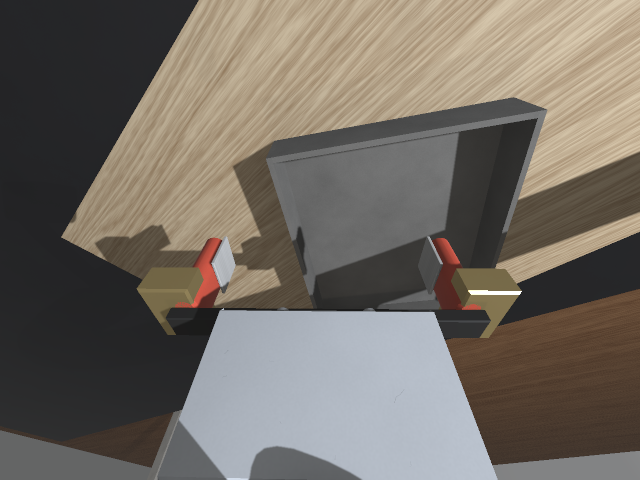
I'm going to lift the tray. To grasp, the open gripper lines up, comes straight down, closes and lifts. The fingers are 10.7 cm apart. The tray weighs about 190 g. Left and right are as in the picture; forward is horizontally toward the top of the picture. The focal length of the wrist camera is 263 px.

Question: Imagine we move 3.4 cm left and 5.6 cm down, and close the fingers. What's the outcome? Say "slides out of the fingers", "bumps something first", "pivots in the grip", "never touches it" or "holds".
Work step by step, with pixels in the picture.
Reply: Open fingertips: (206, 199) and (352, 199)
Their height above the table: 3.9 cm
Way in: clear.
Between the pads: nothing. They close 0.4 cm short of it.
Answer: never touches it

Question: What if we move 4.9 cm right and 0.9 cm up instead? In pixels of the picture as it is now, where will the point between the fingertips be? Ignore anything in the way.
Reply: (417, 263)

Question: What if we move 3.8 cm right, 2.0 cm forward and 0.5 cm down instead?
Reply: (398, 217)

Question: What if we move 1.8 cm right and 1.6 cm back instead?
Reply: (356, 272)

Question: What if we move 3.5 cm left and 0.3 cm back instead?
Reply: (265, 255)
